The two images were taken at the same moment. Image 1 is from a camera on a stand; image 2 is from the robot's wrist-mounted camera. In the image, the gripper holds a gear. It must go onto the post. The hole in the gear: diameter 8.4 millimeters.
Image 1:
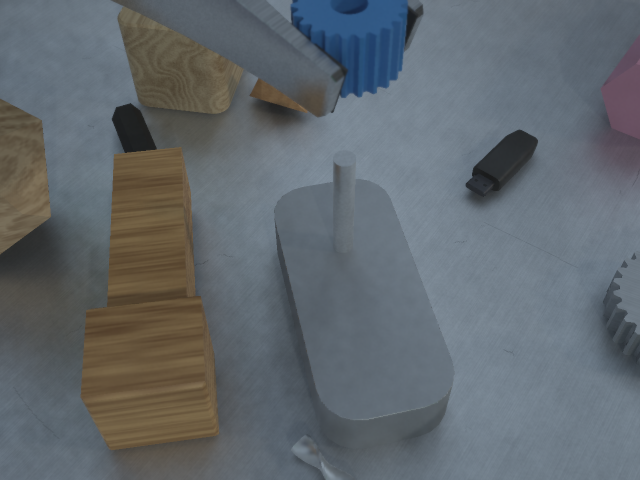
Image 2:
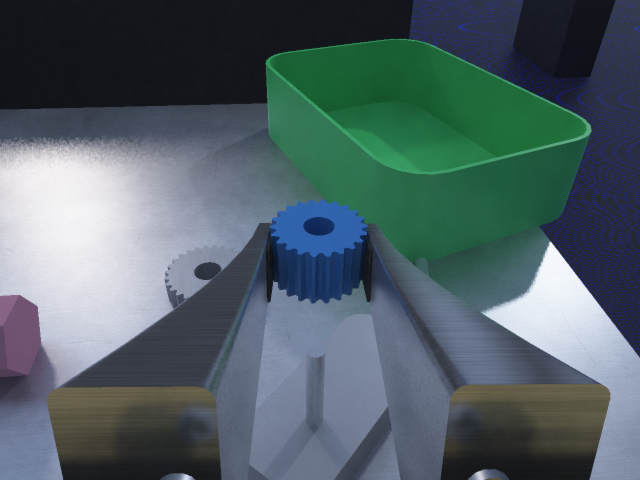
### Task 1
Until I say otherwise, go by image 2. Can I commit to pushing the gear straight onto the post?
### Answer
Yes. It's lined up and straight, so guide it straight on.
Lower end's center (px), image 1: (348, 62)
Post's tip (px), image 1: (344, 158)
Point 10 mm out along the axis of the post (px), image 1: (345, 130)
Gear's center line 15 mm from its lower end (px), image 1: (349, 7)
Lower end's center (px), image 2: (318, 271)
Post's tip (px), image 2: (315, 349)
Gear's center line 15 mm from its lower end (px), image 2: (318, 228)
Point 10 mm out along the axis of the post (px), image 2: (316, 328)
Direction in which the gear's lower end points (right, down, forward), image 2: [-0.02, 0.80, 0.60]
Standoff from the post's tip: 3.25 cm
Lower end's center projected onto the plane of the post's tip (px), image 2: (316, 348)
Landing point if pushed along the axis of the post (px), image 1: (345, 159)
